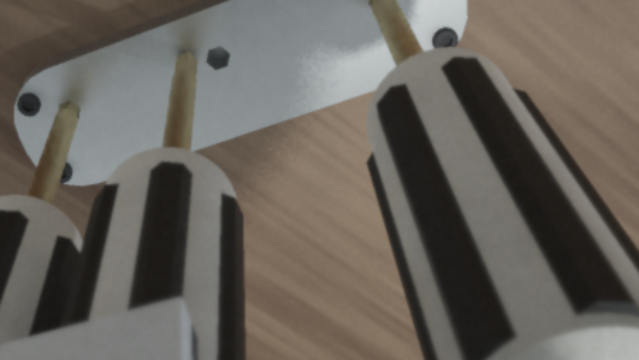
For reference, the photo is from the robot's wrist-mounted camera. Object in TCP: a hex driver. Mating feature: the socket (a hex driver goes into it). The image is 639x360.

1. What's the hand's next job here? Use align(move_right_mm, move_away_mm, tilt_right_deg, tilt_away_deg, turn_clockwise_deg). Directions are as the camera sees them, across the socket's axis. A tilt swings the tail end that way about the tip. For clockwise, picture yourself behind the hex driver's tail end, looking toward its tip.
align(6.4, -0.8, 1, 0, -3)

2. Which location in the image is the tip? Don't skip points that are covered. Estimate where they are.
[186, 63]

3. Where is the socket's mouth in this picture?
[218, 58]

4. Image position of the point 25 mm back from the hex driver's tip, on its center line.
[180, 110]

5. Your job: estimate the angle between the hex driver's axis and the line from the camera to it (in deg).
19.3

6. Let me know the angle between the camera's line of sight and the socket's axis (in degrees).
19.2

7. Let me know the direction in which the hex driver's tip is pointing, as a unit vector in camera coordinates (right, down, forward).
[0.07, -0.58, 0.81]

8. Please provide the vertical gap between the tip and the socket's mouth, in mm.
1.2

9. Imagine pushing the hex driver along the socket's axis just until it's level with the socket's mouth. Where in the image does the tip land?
[186, 61]
